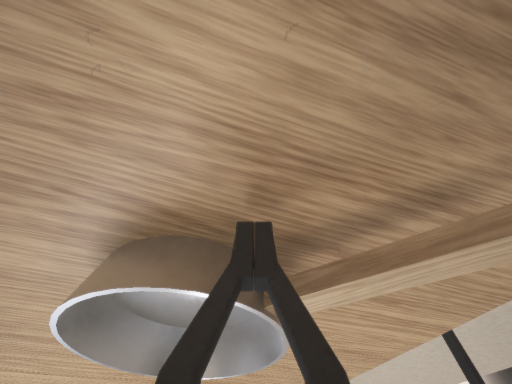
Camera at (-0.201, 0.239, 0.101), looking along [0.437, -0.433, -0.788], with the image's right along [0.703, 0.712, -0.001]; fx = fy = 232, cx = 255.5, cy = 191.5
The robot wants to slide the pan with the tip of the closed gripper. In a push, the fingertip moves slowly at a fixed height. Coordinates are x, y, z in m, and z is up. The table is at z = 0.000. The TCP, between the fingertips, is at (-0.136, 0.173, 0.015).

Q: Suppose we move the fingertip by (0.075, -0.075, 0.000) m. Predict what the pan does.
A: It slides, and turns clockwise by about 40° (seen from above).

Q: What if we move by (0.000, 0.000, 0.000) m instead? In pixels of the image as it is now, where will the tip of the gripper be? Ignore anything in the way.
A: (254, 229)

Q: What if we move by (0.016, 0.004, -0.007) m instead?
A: (278, 229)
